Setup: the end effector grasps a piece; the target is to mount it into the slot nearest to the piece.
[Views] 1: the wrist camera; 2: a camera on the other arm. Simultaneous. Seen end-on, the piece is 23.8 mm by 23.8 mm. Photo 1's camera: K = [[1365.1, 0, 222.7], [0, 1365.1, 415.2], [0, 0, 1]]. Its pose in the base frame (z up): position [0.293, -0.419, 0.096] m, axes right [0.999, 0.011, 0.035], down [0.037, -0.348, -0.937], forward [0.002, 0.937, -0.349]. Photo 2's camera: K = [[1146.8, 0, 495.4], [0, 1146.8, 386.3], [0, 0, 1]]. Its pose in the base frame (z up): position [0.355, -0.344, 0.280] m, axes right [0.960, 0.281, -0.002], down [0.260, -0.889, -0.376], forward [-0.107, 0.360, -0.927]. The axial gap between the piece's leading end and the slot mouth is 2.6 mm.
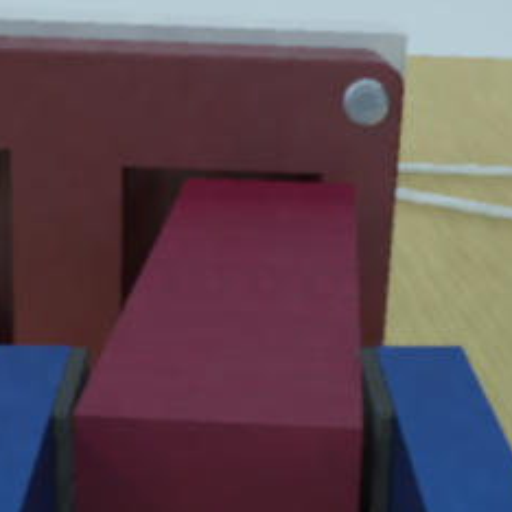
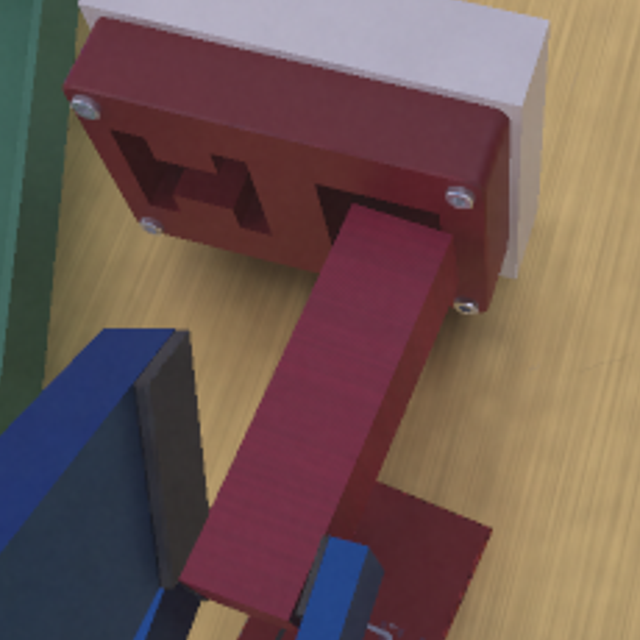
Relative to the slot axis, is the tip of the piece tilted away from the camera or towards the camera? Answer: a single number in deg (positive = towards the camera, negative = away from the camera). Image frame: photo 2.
3
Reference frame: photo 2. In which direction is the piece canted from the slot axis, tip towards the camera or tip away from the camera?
towards
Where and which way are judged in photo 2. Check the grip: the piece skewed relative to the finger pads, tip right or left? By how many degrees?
right, 5°
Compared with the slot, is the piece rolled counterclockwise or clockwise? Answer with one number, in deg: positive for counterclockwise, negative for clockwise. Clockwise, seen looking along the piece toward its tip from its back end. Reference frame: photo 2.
1
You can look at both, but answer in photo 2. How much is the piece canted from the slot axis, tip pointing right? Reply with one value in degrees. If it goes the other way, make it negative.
4
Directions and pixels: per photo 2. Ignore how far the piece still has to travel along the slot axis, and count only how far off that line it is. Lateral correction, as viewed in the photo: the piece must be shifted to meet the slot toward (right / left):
Left
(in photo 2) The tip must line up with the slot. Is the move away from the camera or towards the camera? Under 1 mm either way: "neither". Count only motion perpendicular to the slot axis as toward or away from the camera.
away
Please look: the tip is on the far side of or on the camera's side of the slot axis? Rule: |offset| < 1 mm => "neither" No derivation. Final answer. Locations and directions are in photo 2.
camera's side
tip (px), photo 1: (268, 262)
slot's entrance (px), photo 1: (219, 267)
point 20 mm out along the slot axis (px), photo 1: (218, 304)
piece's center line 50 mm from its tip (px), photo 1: (245, 385)
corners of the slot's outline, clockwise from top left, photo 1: (121, 166), (323, 173), (311, 364), (120, 358)
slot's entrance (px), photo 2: (382, 231)
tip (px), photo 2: (407, 244)
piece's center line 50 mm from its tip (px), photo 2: (321, 439)
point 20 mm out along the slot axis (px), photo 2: (355, 305)
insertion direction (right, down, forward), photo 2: [0.27, -0.89, 0.36]
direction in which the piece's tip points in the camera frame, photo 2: [0.35, -0.88, 0.32]
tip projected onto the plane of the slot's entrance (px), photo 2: (411, 234)
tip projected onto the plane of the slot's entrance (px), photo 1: (267, 258)
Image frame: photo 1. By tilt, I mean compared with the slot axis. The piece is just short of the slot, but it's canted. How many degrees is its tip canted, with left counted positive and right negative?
-5°
